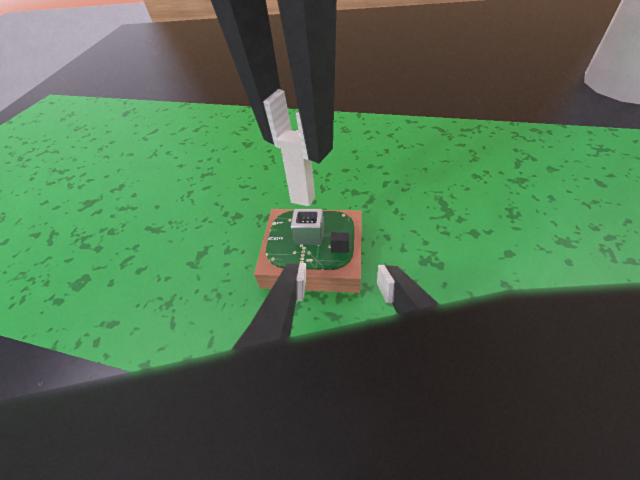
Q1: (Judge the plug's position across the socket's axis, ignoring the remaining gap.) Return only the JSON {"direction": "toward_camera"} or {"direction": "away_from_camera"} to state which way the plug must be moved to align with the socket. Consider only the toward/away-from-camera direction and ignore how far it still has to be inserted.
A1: {"direction": "away_from_camera"}
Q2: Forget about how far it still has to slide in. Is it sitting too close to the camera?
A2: Yes
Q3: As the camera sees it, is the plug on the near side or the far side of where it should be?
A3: the near side
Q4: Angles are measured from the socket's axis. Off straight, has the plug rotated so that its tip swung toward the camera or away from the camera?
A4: Toward the camera
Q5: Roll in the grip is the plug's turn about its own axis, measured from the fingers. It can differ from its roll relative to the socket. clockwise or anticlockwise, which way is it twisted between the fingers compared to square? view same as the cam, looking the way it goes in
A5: anticlockwise
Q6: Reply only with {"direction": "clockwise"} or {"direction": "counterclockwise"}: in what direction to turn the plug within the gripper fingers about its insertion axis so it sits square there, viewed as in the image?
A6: {"direction": "clockwise"}
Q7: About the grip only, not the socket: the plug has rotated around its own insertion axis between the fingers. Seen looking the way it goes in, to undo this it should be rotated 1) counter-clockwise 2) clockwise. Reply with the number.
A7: 2
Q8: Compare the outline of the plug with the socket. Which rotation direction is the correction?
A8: Counterclockwise
